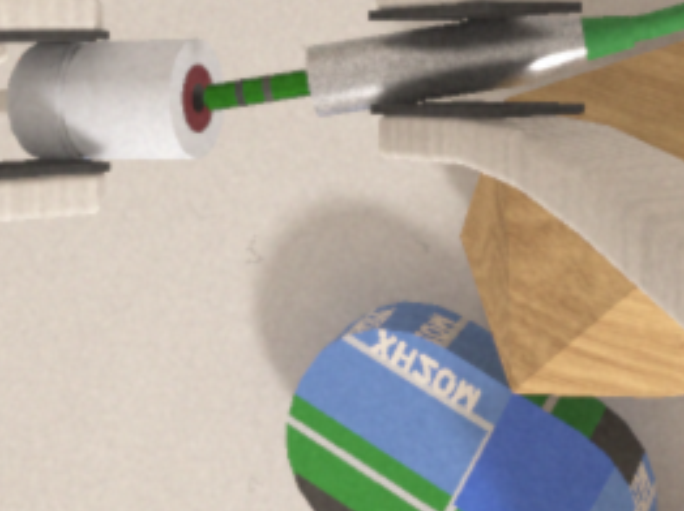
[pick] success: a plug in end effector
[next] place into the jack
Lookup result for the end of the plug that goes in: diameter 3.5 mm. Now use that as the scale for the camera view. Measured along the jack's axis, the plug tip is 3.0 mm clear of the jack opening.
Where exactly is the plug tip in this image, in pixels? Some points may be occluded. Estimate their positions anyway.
(205, 98)
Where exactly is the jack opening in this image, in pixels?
(198, 98)
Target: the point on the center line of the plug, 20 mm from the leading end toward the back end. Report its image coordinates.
(362, 73)
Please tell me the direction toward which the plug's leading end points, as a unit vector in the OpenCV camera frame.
[-0.98, 0.16, 0.09]
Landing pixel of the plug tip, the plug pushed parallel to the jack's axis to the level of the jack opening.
(184, 98)
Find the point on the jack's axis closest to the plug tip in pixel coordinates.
(219, 98)
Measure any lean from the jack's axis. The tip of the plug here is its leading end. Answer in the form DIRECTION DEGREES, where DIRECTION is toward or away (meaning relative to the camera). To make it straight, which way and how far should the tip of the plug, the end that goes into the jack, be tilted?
away 12
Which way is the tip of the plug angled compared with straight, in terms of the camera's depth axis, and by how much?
Toward the camera, 12°
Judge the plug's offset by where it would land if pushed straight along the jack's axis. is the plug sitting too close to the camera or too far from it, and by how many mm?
too close to the camera, 4 mm
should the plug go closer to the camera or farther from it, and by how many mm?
farther from the camera, 4 mm
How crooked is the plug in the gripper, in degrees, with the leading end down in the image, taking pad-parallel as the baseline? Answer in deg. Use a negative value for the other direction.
8
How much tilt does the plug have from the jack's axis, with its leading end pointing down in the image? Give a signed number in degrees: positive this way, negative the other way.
8
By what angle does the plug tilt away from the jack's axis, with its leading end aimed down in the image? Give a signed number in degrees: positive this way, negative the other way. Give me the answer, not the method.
8
